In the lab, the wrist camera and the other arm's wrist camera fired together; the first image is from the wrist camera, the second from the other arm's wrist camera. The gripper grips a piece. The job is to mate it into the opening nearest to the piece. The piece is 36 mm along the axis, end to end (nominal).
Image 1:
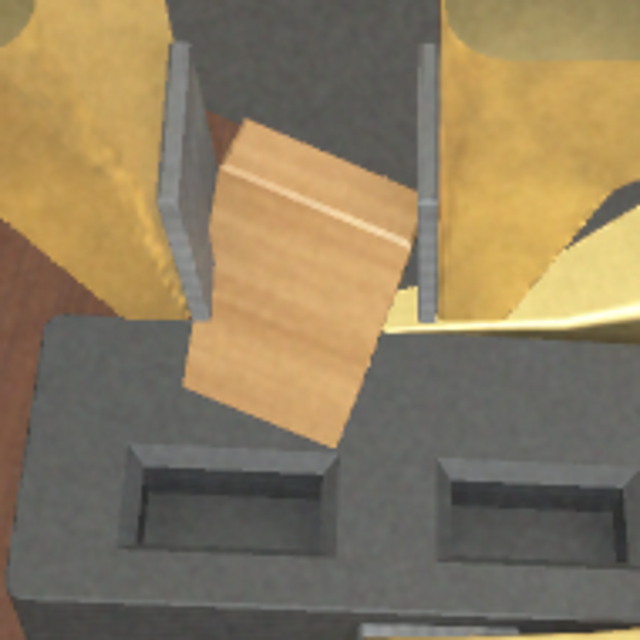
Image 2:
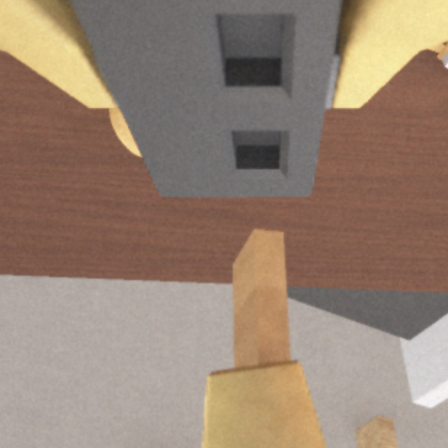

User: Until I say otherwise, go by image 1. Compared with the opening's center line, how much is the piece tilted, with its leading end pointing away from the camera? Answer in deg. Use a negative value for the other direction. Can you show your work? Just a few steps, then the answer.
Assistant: Leading end at [268, 397]
30 mm back along its center line: [315, 226]
If it were straight, that would be at [265, 209]
The difference has a component of 15.4 px nearer to the camera
At about 8.75 px/mm, that's 15.4 / 8.75 = 1.8 mm
Its rear end leans asin(1.8 / 30) = 3° that way, so its leading end points further from the camera
=> 3
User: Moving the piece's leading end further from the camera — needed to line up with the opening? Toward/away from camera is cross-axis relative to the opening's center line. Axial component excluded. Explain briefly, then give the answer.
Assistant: Image 1: leading end at [268, 397], opening at [230, 500]
Image 2: leading end at [256, 247], opening at [256, 157]
Let g be the gap along the axis, d the offset away from image 1's camera, and s the offset to the right in image 1
s ≈ 4.8 mm
In image 1 it looks 10.7 mm out along the axis: 0.5 g + 0.87 d - 0.02 s = 10.7
In image 2 it looks 18.9 mm out along the axis: 0.9 g + 0.05 d - 0.43 s = 18.9
Solving: g = 23.3 mm, d = -1.0 mm
=> Yes
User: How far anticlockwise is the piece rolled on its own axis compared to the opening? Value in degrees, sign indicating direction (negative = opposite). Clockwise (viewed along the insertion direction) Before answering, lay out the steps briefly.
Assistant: Across its leading end, its midline runs from [196, 368] to [340, 427]
Matched to the opening, that would run from [191, 387] to [344, 407]
So it's rolled about 18° clockwise
=> -18
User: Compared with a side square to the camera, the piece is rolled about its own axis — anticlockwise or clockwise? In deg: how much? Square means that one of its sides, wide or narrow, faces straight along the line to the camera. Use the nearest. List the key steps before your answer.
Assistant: Across its leading end, its midline runs from [196, 368] to [340, 427]
Square to the camera, that would run from [193, 376] to [343, 418]
So it's rolled about 8° clockwise
=> Clockwise, 8°
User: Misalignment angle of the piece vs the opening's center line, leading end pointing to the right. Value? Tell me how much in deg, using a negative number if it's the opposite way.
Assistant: -8
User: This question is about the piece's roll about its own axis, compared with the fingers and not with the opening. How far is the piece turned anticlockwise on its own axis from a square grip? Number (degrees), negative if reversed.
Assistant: -18
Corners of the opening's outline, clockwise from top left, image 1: [142, 457], [323, 466], [320, 542], [134, 535]
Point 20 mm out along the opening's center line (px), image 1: [224, 409]
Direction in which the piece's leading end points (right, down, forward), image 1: [-0.24, 0.41, 0.88]
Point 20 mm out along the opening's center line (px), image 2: [255, 239]
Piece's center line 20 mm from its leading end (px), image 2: [259, 340]
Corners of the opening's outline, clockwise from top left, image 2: [230, 135], [280, 135], [279, 176], [236, 176]
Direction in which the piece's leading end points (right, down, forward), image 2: [-0.04, -0.86, 0.50]
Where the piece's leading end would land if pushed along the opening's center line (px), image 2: [257, 147]
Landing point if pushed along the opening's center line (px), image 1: [270, 504]
